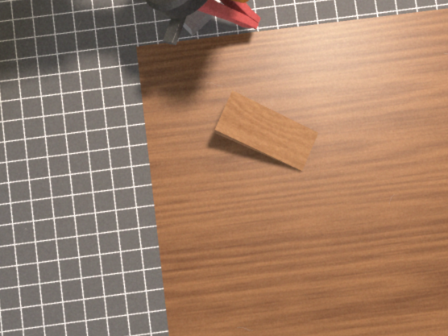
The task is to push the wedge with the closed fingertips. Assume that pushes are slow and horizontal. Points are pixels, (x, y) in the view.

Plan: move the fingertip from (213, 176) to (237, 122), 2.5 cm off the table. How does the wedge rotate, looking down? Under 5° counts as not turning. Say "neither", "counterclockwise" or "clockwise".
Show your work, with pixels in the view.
In the view, it goes mostly up.
The center of mass is at (255, 126).
The push's line passes left of the center of mass.
Pushing up, left of the center of mass, turns it clockwise.
Answer: clockwise
